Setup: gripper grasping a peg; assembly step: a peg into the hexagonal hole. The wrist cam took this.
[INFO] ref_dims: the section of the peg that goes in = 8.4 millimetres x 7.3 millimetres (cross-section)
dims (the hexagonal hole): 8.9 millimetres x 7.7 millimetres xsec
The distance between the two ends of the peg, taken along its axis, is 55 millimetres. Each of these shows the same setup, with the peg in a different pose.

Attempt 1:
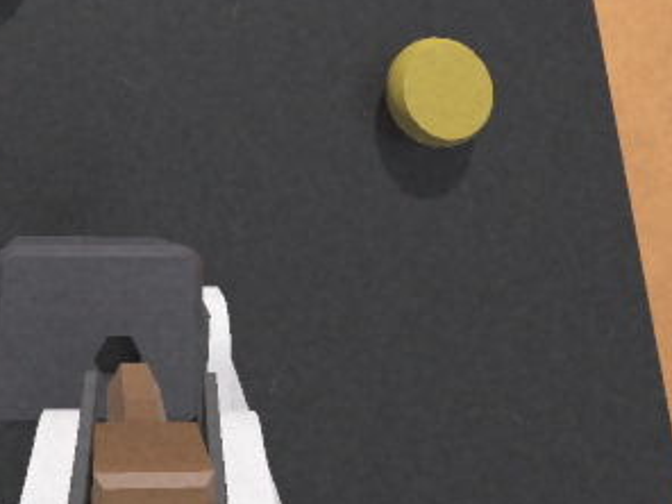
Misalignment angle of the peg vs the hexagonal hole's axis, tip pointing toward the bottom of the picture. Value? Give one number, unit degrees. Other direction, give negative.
-2
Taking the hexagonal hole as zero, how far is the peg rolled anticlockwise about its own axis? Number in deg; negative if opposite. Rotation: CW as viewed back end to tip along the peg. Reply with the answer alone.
0

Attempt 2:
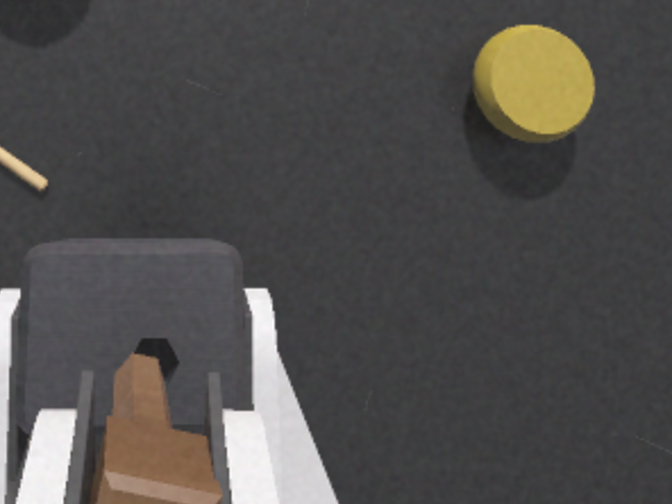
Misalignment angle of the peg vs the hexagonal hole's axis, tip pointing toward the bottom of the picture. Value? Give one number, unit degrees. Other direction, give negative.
-6
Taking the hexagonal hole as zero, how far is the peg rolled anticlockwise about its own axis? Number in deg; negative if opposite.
-12

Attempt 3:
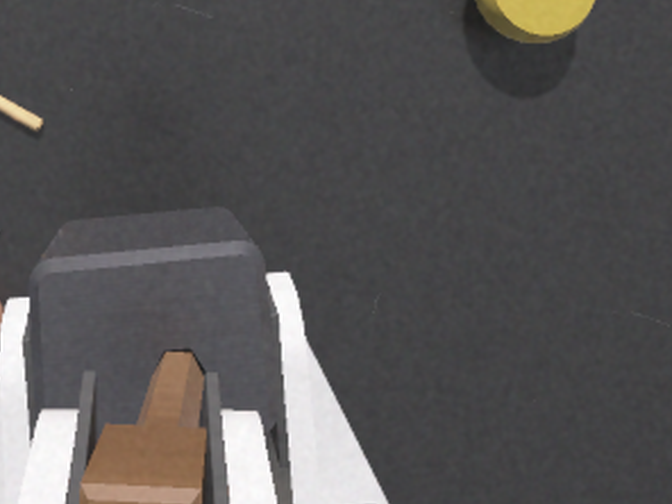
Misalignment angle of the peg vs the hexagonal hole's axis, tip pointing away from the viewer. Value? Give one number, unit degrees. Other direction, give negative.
+3
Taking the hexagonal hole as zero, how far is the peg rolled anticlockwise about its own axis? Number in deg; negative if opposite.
-6

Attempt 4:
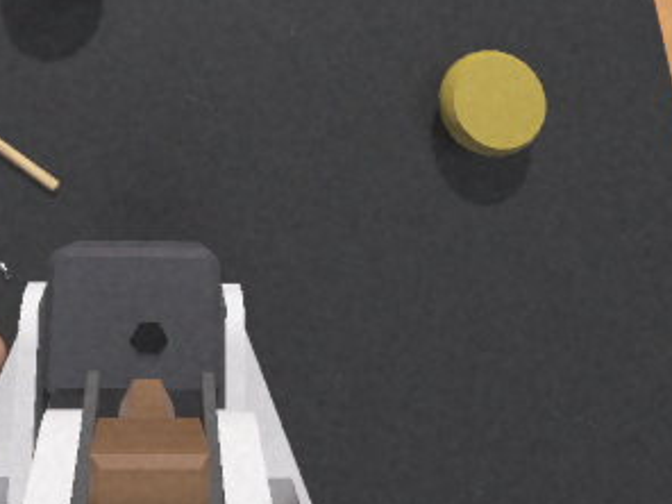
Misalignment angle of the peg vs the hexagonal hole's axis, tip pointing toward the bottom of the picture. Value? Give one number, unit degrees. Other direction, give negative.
+1
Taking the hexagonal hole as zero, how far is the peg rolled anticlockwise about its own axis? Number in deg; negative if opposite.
0

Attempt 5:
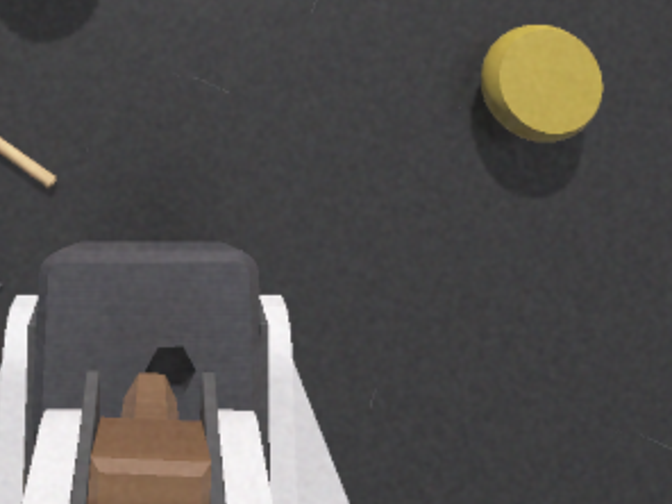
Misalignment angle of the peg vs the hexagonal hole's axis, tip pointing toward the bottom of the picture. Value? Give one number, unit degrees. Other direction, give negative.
0
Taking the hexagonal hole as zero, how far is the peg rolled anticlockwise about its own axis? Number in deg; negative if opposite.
-3

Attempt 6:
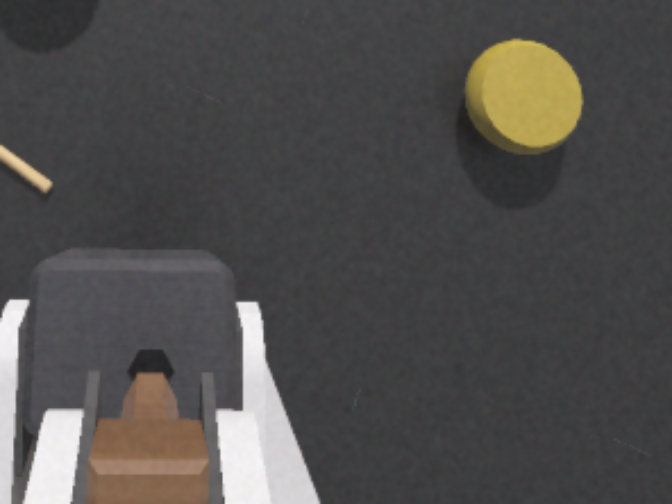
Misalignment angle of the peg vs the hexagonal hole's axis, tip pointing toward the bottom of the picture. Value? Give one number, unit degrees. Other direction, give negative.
0
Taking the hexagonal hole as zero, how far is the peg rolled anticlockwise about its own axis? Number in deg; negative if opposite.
0
